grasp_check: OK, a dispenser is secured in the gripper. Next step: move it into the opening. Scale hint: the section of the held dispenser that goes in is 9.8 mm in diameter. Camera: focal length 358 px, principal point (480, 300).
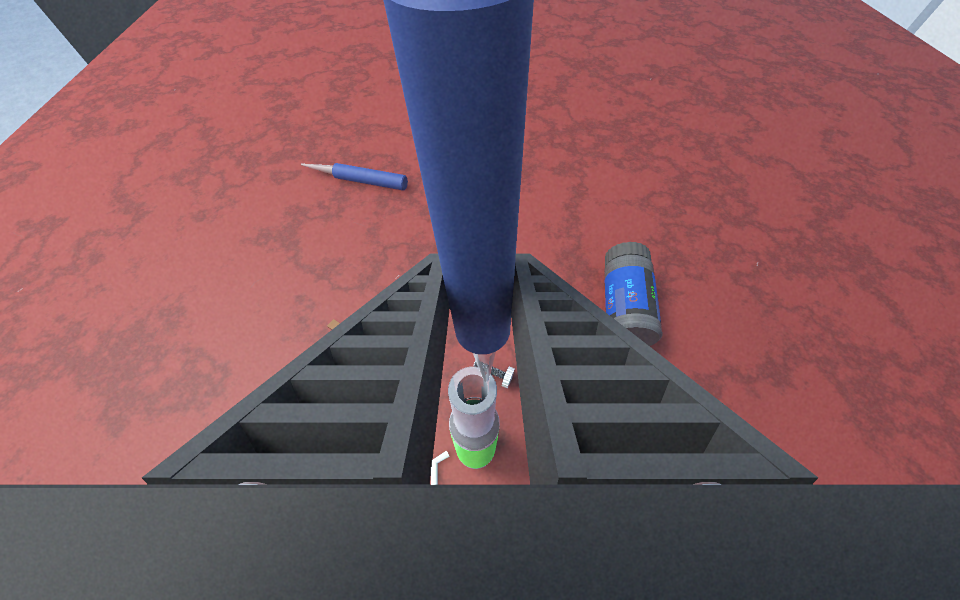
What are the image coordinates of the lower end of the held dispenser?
(486, 379)
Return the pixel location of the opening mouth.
(472, 389)
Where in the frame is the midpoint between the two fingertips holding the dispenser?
(479, 282)
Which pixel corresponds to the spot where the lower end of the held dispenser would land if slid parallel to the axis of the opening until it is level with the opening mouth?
(486, 382)
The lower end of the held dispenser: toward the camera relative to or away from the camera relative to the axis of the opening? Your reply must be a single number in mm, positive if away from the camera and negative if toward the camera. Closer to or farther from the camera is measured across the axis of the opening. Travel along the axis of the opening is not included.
2.5
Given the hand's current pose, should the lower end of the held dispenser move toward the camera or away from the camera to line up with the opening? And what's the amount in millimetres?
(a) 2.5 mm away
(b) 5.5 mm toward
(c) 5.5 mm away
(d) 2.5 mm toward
d
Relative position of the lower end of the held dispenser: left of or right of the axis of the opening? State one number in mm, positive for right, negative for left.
5.0
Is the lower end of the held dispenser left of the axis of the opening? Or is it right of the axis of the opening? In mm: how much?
Right, 5.0 mm
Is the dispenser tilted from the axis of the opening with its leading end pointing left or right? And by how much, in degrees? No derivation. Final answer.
Right, 2°
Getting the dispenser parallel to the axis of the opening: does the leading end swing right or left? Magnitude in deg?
Left, 2°
